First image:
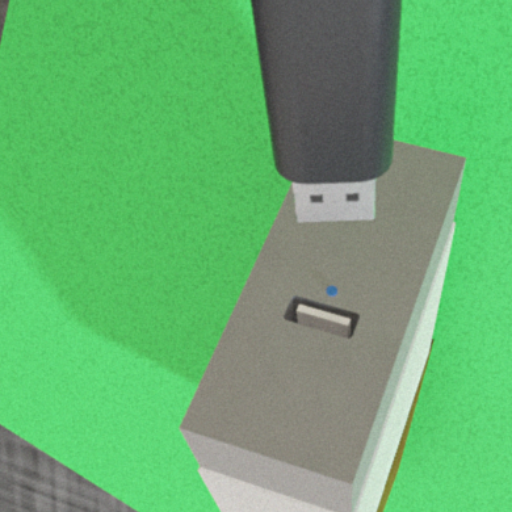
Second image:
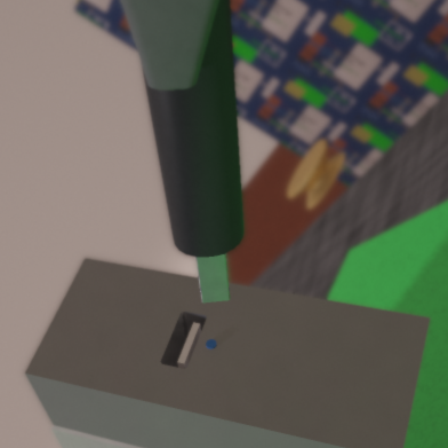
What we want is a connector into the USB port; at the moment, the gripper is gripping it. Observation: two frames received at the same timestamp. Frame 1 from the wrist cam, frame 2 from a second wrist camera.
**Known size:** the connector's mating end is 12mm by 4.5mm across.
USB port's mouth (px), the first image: (321, 316)
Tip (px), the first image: (335, 210)
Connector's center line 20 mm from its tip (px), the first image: (331, 113)
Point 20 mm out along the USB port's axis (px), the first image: (317, 249)
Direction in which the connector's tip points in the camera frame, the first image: [0.04, 0.42, 0.91]
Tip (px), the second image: (214, 274)
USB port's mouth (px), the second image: (183, 339)
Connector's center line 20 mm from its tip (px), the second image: (202, 174)
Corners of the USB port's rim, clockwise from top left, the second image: (181, 310), (207, 315), (186, 369), (159, 363)
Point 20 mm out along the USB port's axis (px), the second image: (170, 266)
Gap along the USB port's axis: 2.0 cm
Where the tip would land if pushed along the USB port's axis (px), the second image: (222, 348)
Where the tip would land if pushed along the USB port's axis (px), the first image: (337, 281)
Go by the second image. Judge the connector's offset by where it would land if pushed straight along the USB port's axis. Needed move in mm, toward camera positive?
-3 mm
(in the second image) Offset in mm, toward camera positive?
3 mm
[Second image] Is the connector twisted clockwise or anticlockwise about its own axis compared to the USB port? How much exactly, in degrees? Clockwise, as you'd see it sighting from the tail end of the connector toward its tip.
20.3° anticlockwise
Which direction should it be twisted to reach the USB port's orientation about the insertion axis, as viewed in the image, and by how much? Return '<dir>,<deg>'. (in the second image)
clockwise,20.3
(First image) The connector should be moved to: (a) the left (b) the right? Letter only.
a
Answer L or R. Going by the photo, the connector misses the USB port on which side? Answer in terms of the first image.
R
